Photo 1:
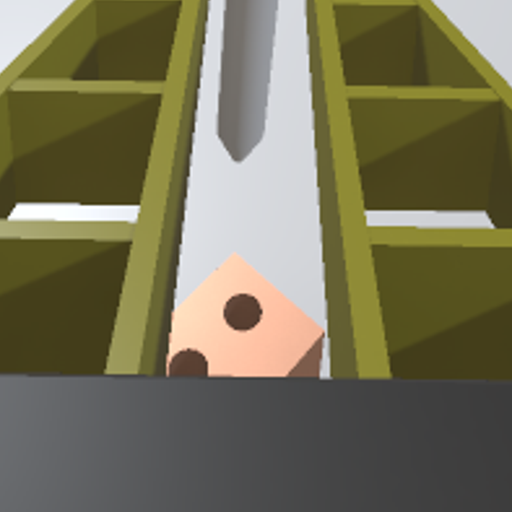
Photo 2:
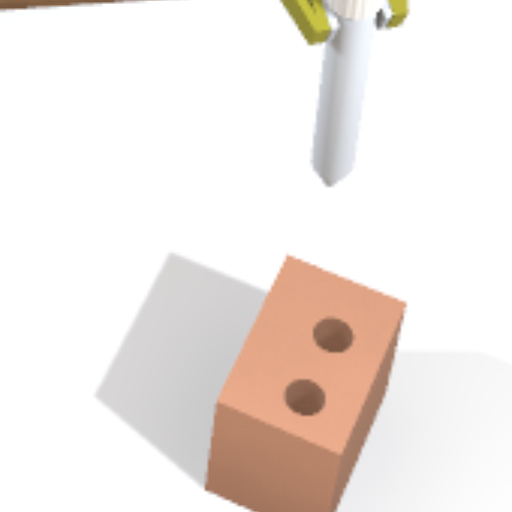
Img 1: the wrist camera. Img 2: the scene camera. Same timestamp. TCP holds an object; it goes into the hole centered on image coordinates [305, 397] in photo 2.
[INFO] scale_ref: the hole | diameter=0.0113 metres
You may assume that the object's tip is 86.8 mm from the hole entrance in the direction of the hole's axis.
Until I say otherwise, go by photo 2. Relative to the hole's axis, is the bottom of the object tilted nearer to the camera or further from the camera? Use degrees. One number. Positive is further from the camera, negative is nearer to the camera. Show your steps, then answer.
If it were straight, the object would be seen about 37° from end-on
It's seen about 33° from end-on
Its back end leans 37 - 33 = 4° nearer to the camera, so its bottom points further from the camera
Answer: 4
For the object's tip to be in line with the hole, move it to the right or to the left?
Right
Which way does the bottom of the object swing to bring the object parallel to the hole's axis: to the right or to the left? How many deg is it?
1° left
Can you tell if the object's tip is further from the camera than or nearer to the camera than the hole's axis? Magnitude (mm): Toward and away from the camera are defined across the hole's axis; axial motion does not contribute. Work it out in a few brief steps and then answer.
Photo 2: bottom at (329, 182), hole at (305, 397)
Photo 1: bottom at (238, 158), hole at (242, 312)
Let g be the gap along the axis, d the offset away from photo 2's camera, and s the offset to the right in photo 2
s ≈ -3.6 mm
In photo 2 it looks 52.7 mm out along the axis: 0.52 g + 0.85 d = 52.7
In photo 1 it looks 31.8 mm out along the axis: 0.46 g - 0.76 d + 0.46 s = 31.8
Solving: g = 87.1 mm, d = 8.7 mm
Answer: 8.7 mm further
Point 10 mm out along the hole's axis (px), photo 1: (242, 294)
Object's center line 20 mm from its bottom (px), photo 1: (243, 97)
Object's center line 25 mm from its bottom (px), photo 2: (337, 126)
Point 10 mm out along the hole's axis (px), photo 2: (308, 378)
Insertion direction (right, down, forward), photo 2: [0.02, 0.71, 0.70]
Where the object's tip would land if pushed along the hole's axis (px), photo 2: (296, 368)
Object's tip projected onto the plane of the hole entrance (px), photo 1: (238, 343)
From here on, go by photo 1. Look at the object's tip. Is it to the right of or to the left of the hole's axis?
Left
